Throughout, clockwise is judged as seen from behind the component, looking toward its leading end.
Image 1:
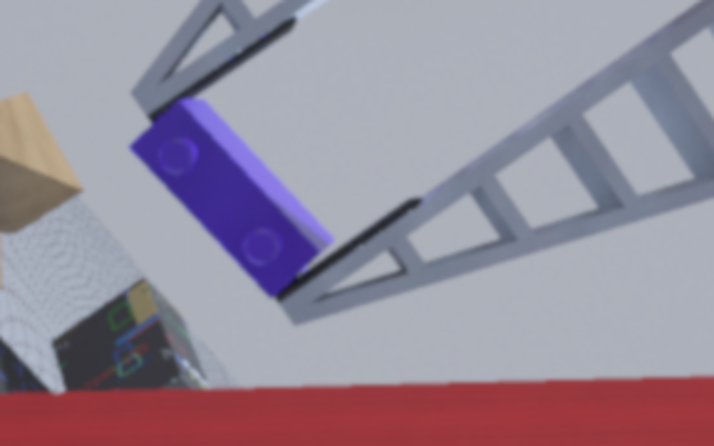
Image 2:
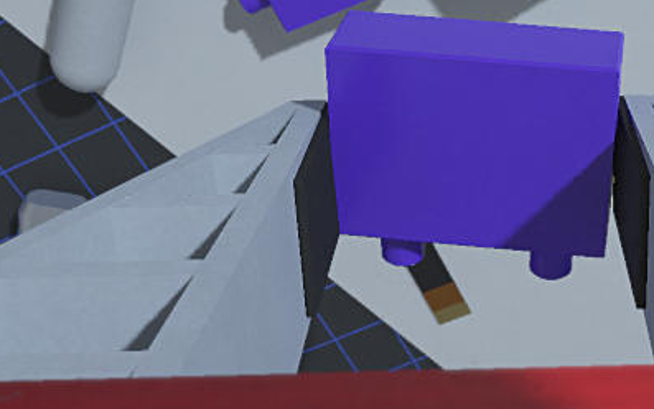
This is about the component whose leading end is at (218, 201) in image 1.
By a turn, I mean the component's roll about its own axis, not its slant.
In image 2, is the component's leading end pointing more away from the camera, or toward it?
Away
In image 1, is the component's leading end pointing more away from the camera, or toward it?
Toward
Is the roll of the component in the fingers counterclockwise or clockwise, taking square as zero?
Clockwise
